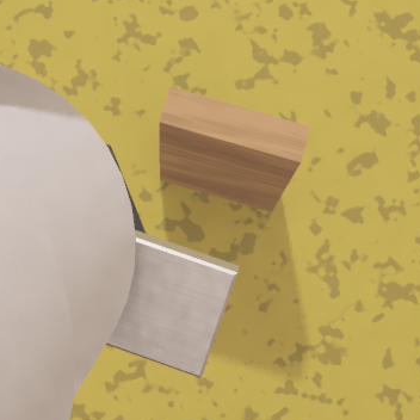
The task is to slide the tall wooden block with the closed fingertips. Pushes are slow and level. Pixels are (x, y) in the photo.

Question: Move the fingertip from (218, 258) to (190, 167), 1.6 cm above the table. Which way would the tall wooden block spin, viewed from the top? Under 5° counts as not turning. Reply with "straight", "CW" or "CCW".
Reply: CW
